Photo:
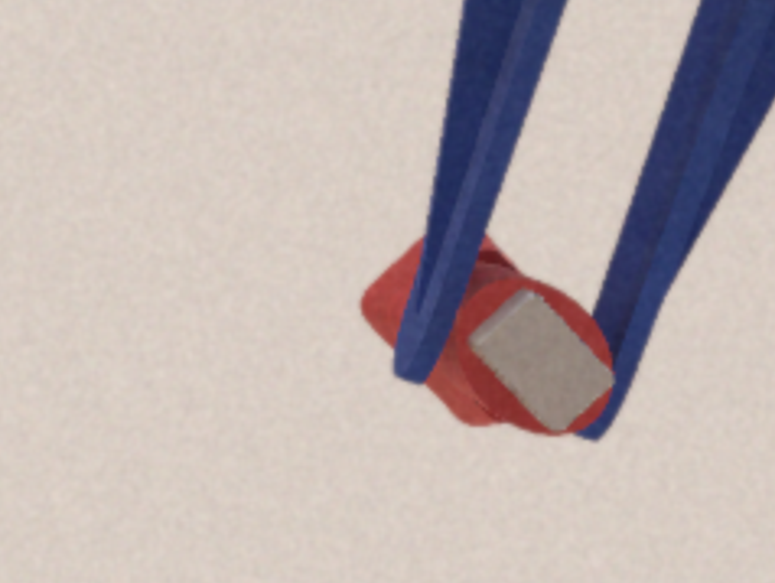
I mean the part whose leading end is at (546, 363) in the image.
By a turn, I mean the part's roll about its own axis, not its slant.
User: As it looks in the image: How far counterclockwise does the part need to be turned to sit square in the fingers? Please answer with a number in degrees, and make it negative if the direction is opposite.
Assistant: 28
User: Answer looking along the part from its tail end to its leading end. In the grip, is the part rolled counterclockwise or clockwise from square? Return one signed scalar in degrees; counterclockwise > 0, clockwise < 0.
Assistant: 28
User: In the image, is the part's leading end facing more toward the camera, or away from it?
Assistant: toward
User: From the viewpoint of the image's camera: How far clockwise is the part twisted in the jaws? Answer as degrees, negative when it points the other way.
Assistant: 28
